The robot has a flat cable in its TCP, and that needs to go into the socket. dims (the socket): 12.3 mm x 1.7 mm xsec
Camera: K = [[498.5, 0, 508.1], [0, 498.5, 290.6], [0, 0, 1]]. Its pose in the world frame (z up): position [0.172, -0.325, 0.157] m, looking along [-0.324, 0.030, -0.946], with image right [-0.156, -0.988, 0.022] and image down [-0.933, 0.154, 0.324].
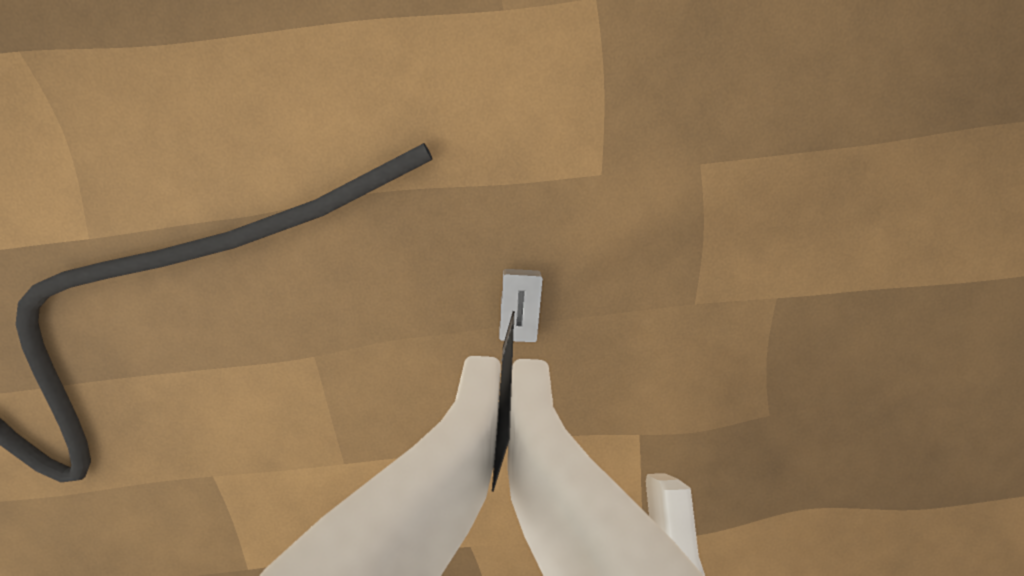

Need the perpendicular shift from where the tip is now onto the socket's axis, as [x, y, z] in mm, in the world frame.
[-2.6, -3.9, 0.0]
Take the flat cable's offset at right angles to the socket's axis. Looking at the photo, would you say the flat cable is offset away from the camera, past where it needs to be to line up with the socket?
No
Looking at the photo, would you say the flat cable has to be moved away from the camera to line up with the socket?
Yes
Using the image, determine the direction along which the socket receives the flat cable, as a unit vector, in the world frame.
[0.00, 0.00, -1.00]
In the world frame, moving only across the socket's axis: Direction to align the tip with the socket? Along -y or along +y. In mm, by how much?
-y, 4 mm
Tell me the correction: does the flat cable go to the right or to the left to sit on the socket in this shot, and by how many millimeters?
To the right, 4 millimeters
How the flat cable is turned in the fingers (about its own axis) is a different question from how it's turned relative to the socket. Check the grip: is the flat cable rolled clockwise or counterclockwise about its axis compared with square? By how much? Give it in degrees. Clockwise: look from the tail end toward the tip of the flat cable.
Clockwise, 11 degrees
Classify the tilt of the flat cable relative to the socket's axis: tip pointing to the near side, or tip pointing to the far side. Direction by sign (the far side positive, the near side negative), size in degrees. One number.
1
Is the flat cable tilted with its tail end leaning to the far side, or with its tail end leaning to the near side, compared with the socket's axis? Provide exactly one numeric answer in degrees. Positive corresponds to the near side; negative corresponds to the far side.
1
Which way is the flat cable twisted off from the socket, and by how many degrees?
Clockwise, 11°
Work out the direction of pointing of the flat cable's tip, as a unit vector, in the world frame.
[-0.01, -0.04, -1.00]
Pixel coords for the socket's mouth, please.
[520, 309]
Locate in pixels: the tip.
[508, 328]
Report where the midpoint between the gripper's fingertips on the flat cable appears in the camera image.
[505, 388]
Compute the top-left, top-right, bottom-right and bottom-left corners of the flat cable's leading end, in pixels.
[512, 310], [514, 311], [504, 346], [502, 345]
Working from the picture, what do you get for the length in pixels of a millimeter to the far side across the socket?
2.9
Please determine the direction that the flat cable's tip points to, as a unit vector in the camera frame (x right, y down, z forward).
[0.02, -0.32, 0.95]
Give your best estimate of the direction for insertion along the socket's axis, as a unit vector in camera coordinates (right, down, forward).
[-0.02, -0.32, 0.95]
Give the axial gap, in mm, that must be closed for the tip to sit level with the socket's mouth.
20 mm
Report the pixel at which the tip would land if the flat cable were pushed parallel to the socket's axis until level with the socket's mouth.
[507, 303]
